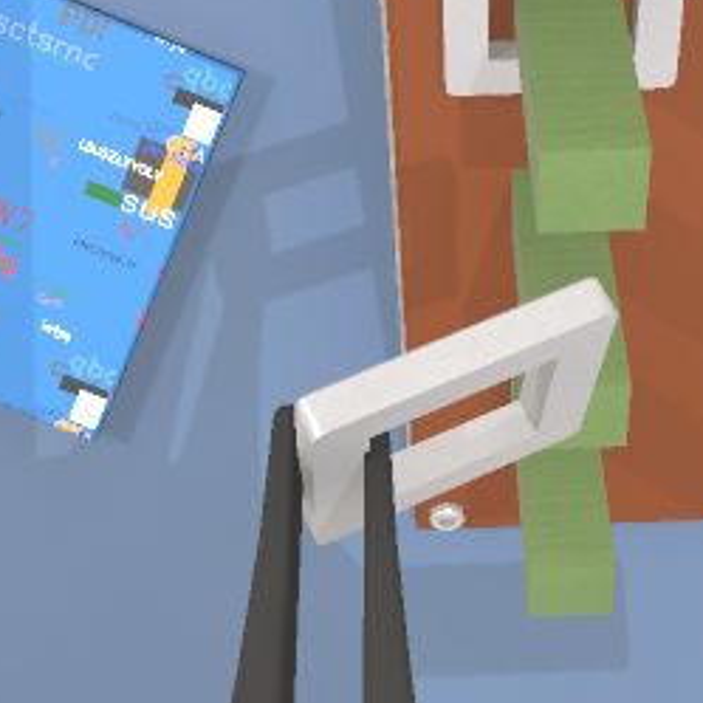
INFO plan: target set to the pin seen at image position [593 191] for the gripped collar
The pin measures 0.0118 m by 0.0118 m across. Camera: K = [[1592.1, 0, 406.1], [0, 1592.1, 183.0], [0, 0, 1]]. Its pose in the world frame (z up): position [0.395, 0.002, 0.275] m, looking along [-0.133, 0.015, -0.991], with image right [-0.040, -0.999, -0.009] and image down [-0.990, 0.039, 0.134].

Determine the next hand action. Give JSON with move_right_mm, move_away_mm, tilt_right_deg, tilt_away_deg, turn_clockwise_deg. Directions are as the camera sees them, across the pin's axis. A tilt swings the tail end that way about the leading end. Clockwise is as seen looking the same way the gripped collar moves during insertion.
{"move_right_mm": 17.3, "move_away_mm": -0.6, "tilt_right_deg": -22, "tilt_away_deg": -21, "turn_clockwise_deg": 0}
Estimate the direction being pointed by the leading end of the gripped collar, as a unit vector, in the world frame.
[0.74, 0.40, -0.54]
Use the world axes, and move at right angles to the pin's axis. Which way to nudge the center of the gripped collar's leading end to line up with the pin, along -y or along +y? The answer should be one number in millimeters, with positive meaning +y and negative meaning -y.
-17.3
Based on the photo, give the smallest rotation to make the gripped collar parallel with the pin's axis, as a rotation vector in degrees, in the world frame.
[-20, 18, -13]
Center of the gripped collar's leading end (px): [440, 399]
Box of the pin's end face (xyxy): [537, 148, 651, 233]
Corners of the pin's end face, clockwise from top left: [538, 152], [651, 148], [644, 229], [537, 233]
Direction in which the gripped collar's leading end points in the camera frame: [-0.42, -0.79, 0.45]
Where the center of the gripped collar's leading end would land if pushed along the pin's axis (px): [433, 210]
